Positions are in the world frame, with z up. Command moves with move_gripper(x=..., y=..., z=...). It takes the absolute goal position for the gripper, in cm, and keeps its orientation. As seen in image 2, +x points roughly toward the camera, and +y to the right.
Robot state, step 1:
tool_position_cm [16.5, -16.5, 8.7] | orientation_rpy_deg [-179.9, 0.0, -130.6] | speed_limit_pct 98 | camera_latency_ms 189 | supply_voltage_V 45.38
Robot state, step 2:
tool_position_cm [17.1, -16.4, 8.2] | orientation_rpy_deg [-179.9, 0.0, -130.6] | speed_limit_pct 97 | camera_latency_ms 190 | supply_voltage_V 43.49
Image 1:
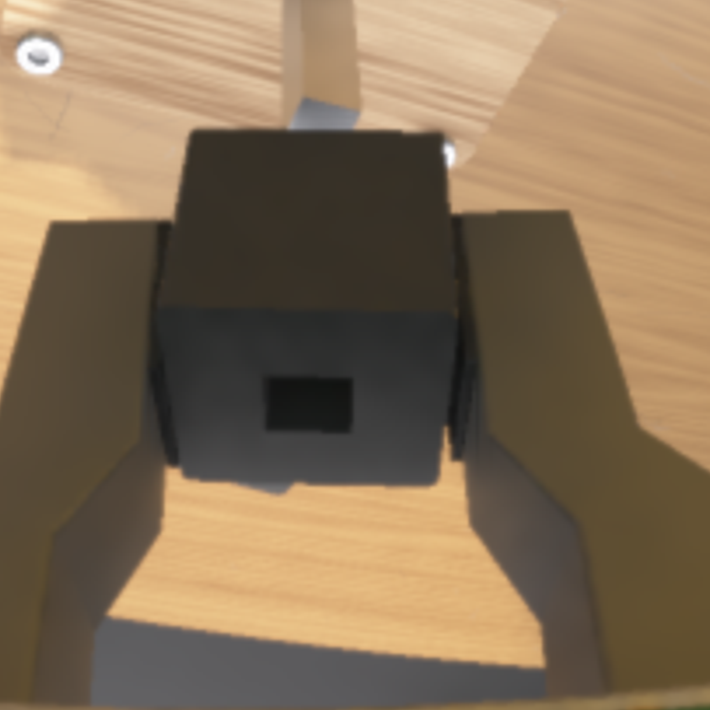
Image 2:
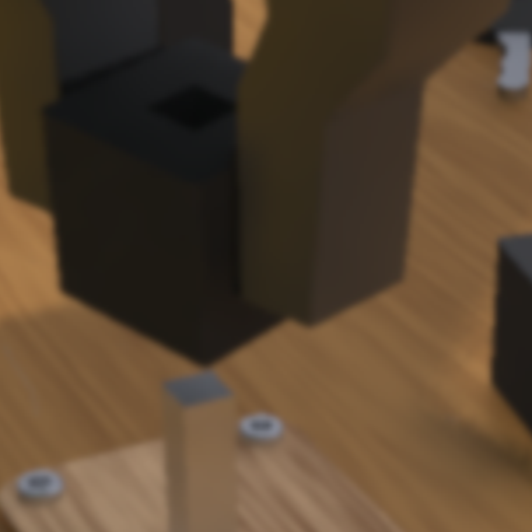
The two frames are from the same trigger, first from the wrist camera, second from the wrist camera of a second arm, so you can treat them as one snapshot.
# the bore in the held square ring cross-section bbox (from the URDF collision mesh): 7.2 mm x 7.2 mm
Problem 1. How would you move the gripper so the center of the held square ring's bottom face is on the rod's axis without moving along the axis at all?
move_gripper(x=17.1, y=-16.5, z=8.2)

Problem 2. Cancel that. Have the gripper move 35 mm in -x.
move_gripper(x=13.6, y=-16.4, z=8.2)
